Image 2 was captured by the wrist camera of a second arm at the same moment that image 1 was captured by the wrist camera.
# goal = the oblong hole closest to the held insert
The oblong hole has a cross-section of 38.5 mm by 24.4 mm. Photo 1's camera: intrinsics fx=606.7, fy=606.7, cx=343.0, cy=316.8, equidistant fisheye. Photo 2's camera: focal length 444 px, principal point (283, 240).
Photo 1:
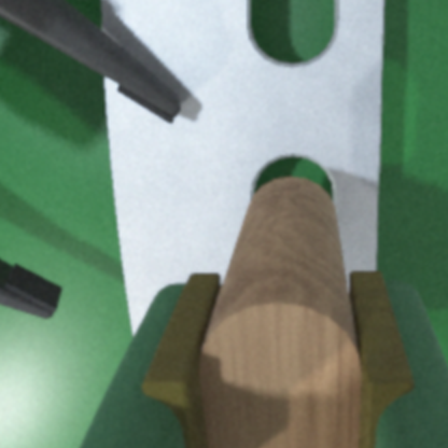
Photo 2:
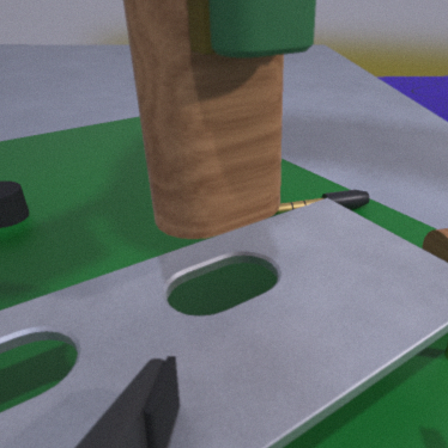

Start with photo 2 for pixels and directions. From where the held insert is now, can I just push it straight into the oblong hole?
Yes. It's lined up and straight, so push it straight in.
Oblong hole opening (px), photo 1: (293, 218)
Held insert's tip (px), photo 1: (291, 246)
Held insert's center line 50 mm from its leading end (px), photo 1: (286, 335)
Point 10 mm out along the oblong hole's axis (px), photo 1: (293, 228)
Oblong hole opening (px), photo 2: (223, 280)
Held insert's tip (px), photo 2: (219, 210)
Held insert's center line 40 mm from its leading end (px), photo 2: (212, 68)
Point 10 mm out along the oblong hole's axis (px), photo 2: (222, 255)
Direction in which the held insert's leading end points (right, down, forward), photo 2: [-0.03, 0.85, 0.53]
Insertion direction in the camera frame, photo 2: [-0.03, 0.85, 0.53]
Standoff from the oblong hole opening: 26.0 mm
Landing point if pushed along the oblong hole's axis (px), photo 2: (223, 280)
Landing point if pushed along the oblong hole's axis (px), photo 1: (293, 218)
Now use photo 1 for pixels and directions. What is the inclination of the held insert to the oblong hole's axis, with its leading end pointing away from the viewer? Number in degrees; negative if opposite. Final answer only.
0.0
